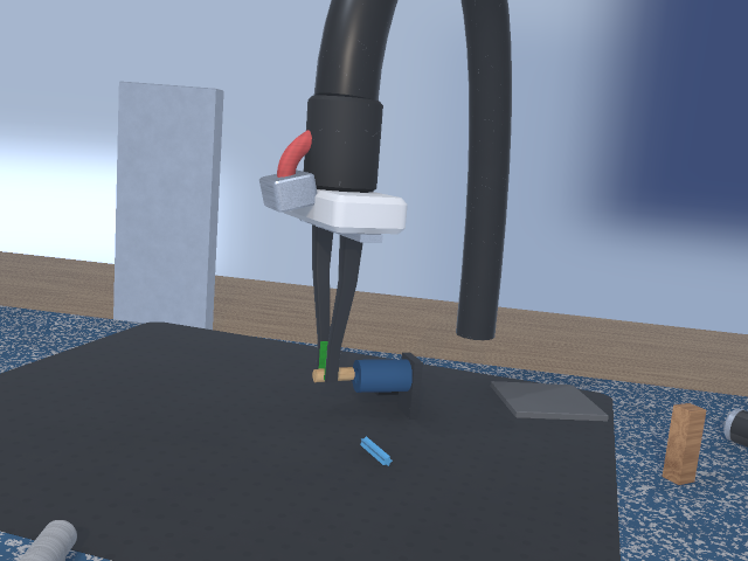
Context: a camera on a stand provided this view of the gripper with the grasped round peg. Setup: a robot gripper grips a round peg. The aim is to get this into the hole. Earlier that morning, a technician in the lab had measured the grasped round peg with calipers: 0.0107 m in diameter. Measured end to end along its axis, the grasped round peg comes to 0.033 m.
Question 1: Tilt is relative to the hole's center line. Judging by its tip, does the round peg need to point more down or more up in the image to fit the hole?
down
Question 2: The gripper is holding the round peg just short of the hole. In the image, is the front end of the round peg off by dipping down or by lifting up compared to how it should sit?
up
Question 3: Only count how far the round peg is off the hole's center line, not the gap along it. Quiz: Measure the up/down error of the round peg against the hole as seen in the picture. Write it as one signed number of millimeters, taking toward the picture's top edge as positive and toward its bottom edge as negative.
+2.1 mm
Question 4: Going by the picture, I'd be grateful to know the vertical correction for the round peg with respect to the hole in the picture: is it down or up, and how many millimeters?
Down, 2.1 mm
